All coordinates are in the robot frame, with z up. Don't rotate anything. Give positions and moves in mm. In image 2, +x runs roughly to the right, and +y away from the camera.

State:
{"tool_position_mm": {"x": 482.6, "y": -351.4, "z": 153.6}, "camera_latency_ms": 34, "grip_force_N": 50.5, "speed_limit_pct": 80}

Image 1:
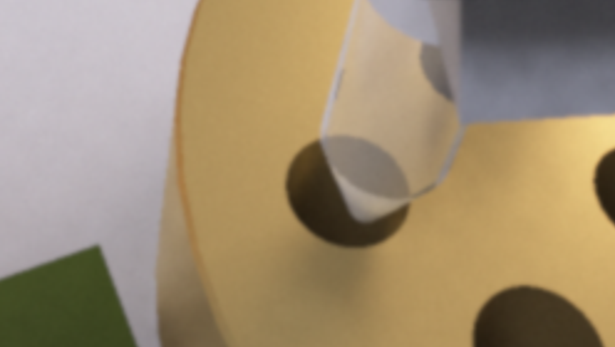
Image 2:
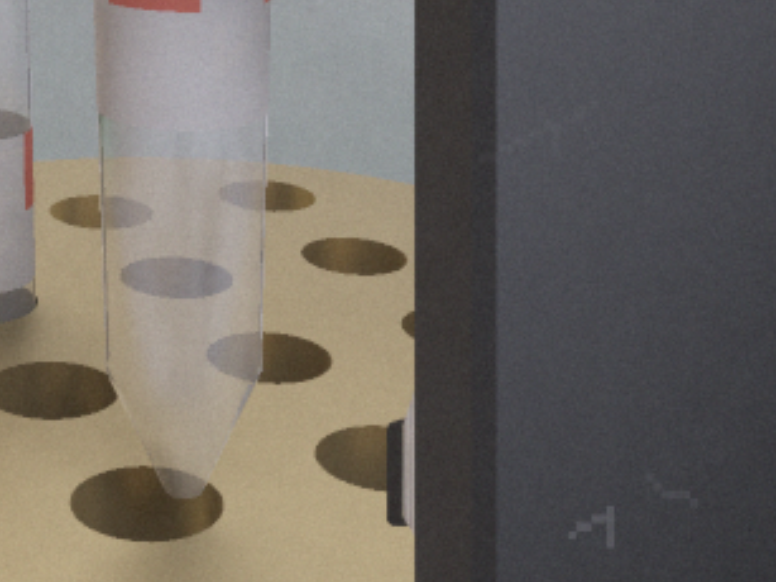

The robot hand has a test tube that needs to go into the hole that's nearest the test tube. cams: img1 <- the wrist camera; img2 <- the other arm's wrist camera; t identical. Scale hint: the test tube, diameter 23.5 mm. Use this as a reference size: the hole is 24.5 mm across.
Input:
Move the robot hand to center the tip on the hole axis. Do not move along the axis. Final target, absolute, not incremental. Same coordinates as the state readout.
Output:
{"x": 476.9, "y": -352.2, "z": 153.6}
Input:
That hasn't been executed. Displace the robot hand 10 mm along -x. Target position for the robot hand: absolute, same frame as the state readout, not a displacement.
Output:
{"x": 472.6, "y": -351.4, "z": 153.6}
